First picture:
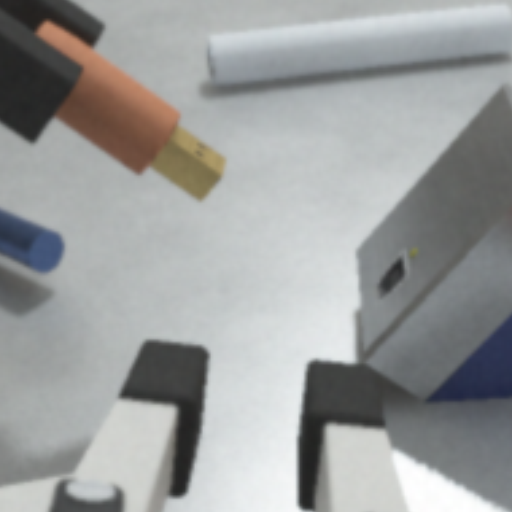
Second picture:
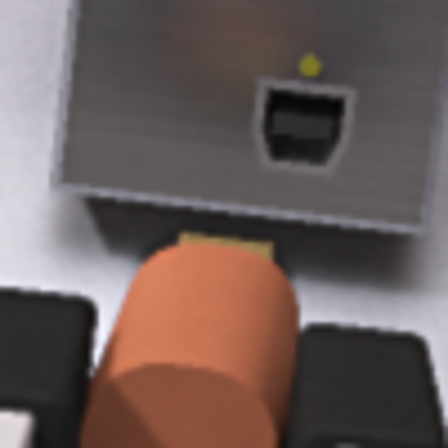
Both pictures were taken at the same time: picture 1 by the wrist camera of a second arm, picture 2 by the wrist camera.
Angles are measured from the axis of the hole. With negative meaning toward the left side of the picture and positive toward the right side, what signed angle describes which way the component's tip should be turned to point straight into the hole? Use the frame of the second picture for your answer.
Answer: -2°

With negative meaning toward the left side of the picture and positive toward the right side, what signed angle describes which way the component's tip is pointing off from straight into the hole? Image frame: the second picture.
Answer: +2°

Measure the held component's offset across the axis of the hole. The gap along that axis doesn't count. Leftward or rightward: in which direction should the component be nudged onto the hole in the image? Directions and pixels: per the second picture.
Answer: Rightward

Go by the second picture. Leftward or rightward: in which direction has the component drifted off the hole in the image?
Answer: Leftward

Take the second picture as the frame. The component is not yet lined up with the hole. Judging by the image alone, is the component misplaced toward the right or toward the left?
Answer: Toward the left

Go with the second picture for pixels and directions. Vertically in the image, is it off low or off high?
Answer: Low

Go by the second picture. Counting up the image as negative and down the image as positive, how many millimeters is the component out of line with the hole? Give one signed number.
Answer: +5.8 mm
